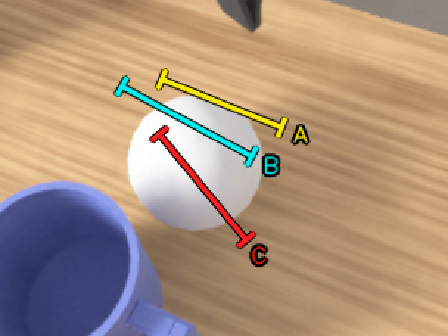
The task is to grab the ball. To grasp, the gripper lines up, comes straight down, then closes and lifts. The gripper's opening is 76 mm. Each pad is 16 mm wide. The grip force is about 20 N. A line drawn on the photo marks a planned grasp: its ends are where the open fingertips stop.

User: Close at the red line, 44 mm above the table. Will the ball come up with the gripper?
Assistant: No.
